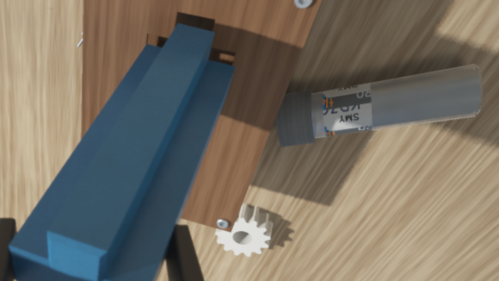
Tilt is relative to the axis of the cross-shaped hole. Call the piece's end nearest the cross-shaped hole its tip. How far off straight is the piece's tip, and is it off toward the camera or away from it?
1.9°, toward the camera

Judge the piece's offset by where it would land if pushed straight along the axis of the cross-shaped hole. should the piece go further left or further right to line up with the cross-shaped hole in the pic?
further left
